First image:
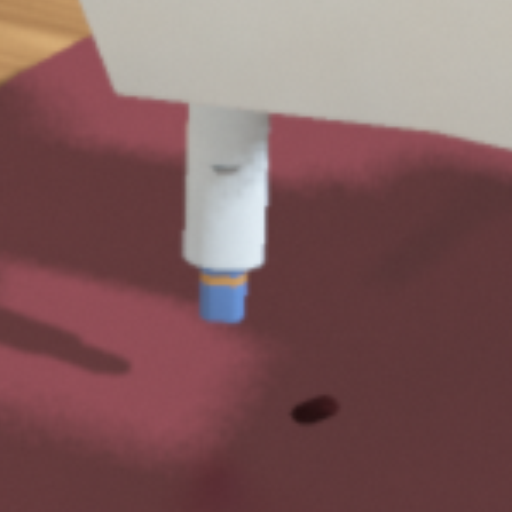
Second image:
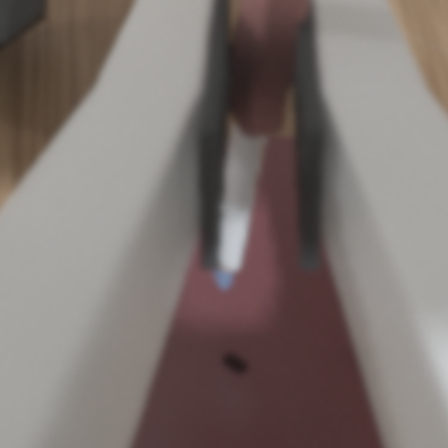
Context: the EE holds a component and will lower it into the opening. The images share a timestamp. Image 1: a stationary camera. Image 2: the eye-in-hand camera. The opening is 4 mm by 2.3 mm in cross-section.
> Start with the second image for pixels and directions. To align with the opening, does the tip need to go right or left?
right
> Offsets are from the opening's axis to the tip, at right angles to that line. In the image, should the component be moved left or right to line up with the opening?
Right
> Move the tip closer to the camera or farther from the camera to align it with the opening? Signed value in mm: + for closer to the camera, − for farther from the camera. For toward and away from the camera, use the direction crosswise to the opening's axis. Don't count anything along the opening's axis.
7.7
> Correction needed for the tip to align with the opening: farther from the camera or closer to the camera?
closer
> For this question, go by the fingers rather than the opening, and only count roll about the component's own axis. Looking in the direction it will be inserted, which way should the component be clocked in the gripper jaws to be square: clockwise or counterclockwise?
Clockwise
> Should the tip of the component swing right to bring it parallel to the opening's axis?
yes
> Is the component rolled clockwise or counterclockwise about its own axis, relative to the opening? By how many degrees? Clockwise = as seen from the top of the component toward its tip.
clockwise, 32°
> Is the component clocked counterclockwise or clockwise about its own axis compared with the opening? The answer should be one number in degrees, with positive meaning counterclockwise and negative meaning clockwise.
-32
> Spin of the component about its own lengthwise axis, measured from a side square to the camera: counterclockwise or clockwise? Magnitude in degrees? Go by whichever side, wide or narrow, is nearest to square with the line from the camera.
Unclear from this view: somewhere between 11° counterclockwise and 47° counterclockwise. I'd look again from closer, or from another side.
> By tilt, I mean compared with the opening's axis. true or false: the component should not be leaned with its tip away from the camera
false
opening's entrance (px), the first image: (315,410)
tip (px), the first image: (221,314)
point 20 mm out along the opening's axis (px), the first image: (324,235)
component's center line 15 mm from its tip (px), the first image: (227,161)
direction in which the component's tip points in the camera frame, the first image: [-0.04, 0.75, 0.67]
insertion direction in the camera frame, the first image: [-0.03, 0.65, 0.76]
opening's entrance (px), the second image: (235,363)
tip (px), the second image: (222,278)
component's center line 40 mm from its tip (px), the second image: (264,51)
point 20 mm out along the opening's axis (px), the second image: (233,277)
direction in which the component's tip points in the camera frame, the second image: [-0.13, 0.76, 0.64]
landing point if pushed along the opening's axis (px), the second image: (223,317)
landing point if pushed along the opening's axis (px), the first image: (218,393)
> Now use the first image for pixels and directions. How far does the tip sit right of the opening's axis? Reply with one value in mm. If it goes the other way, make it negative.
-7.7
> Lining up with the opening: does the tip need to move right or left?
right
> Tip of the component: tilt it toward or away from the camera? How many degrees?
Away, 8°
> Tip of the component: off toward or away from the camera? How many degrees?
Toward, 8°
